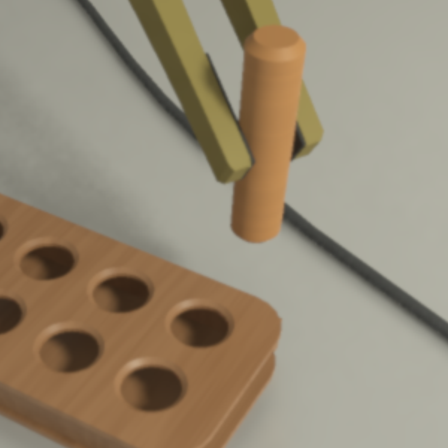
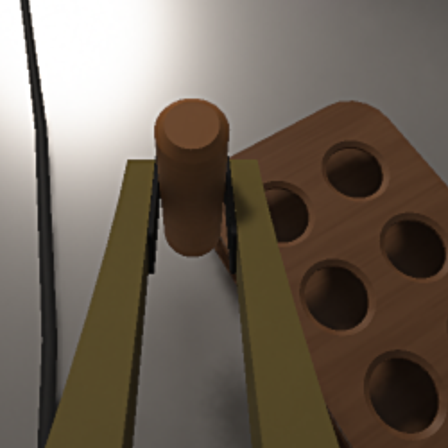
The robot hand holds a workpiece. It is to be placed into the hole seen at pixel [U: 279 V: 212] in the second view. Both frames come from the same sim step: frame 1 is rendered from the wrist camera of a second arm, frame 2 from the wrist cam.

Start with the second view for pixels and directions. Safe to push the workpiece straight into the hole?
No. Move the workpiece 22.7 mm right and 15.8 mm away from the camera. Then slide it straight in.
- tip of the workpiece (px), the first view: [254, 231]
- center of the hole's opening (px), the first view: [199, 323]
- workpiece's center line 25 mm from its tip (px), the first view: [263, 153]
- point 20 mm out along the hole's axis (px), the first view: [202, 268]
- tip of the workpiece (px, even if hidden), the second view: [192, 232]
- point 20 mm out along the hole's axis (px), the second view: [288, 182]
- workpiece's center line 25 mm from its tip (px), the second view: [192, 191]
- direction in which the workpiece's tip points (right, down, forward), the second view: [0.00, 0.57, 0.82]
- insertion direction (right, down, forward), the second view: [0.00, 0.57, 0.82]
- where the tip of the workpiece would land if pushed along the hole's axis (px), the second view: [192, 252]
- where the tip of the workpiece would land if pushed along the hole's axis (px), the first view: [250, 270]
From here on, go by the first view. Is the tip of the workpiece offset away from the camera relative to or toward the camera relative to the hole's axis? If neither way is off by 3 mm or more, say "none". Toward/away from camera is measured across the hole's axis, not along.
away
